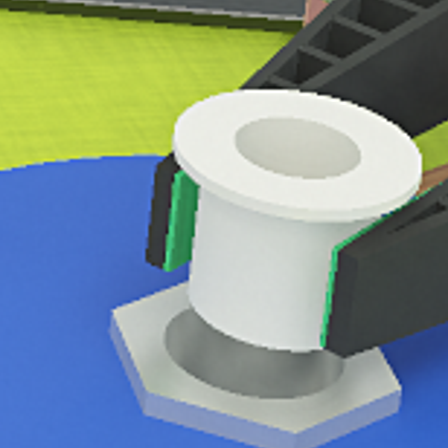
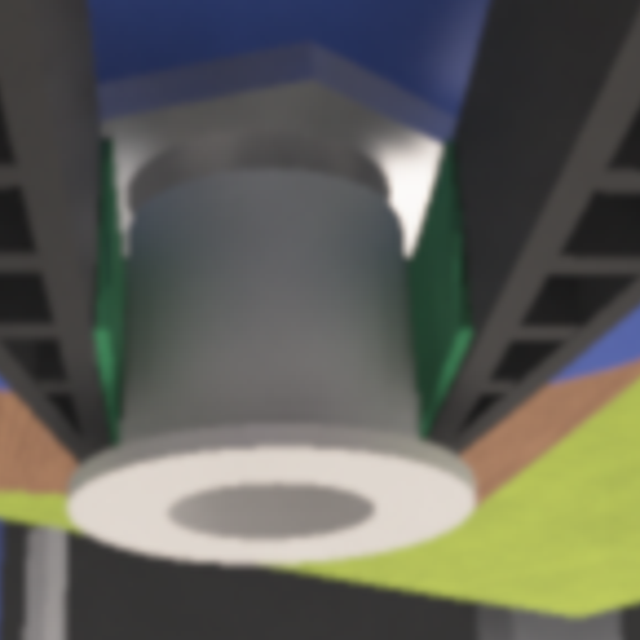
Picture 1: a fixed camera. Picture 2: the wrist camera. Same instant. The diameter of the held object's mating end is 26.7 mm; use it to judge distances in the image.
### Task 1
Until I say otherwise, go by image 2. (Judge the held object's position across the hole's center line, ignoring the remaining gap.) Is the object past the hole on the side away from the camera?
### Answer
No
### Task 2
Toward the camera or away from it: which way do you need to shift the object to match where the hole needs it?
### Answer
Away
